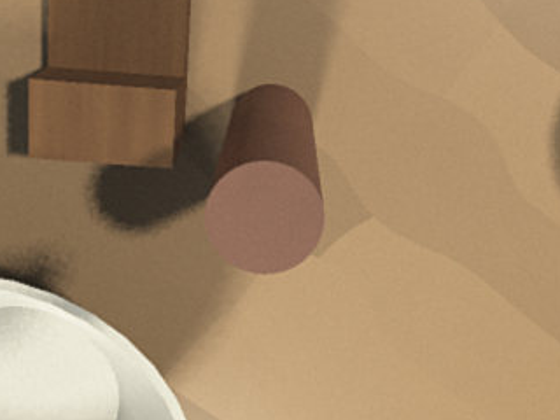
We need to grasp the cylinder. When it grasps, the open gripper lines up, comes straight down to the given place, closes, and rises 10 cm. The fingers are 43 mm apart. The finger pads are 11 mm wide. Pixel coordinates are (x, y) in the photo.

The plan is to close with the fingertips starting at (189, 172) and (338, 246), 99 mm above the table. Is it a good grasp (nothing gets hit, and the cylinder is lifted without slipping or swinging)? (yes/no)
yes
